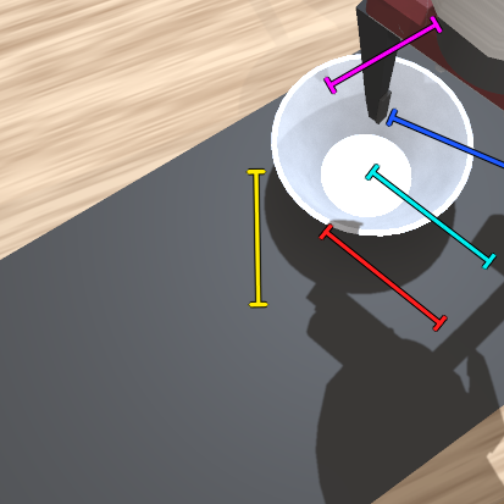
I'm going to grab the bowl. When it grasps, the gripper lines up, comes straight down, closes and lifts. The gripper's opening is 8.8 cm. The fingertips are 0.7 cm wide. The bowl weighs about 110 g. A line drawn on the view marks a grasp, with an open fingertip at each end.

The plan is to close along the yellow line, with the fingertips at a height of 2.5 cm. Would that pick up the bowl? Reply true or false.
false
